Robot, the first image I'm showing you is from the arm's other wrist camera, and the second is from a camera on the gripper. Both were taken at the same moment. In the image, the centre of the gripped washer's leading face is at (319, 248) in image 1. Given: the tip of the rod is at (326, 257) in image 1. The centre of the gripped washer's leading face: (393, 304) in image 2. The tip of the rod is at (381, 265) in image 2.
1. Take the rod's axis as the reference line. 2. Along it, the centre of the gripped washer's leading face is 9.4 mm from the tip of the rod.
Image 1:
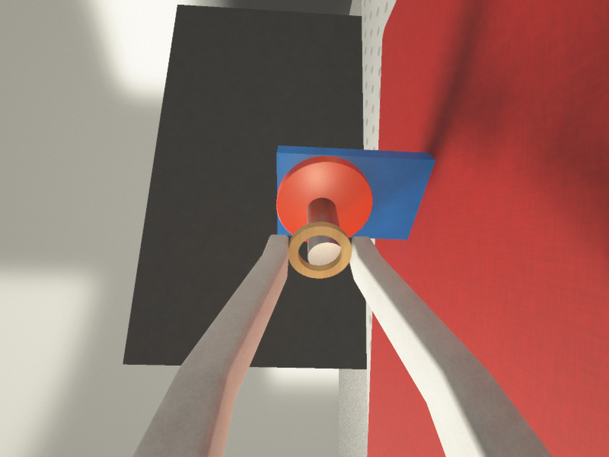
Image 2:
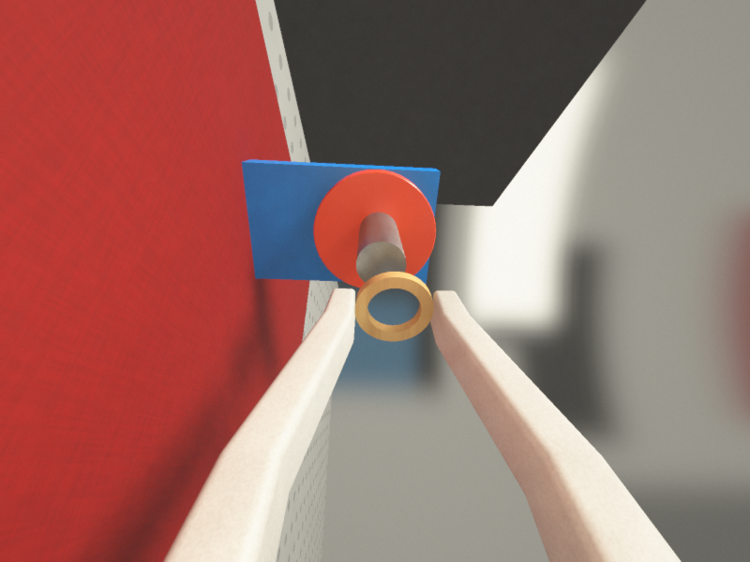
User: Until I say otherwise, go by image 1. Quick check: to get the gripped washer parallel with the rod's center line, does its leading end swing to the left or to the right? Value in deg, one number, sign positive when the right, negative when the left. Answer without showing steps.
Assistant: +1
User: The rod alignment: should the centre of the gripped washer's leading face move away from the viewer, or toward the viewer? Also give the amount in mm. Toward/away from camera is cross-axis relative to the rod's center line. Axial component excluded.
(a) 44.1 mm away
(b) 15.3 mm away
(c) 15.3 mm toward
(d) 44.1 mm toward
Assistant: b
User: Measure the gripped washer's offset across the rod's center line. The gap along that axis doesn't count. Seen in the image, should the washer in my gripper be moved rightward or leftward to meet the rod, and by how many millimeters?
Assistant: Rightward, 3.6 mm
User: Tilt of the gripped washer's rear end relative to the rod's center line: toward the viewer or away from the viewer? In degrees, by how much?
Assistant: Toward, 5 degrees
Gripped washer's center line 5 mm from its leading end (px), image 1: (319, 253)
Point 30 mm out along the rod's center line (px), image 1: (330, 296)
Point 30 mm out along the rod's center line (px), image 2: (383, 297)
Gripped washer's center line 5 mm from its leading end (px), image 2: (394, 311)
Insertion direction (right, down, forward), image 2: [-0.01, -0.43, 0.90]
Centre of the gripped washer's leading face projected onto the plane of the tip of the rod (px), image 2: (392, 294)
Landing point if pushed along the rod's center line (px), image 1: (318, 237)
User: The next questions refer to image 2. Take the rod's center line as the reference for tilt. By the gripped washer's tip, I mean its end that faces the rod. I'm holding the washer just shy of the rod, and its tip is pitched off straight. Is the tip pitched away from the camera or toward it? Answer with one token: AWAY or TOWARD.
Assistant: TOWARD
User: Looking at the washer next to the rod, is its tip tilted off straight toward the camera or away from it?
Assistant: Its tip is tilted off toward the camera.
